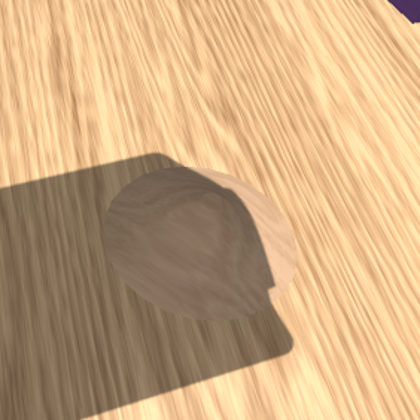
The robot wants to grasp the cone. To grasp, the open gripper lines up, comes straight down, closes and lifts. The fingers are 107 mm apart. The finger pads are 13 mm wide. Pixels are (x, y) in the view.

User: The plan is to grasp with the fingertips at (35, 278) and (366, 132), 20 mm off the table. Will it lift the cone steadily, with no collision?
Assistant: No
